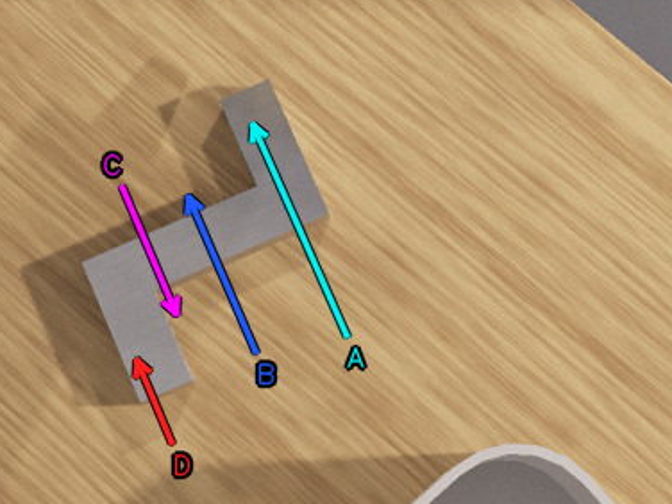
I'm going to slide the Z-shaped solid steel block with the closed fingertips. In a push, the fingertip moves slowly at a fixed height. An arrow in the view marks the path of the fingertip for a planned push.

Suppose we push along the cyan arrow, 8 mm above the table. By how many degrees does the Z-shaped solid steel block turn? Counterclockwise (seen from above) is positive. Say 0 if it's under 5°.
42
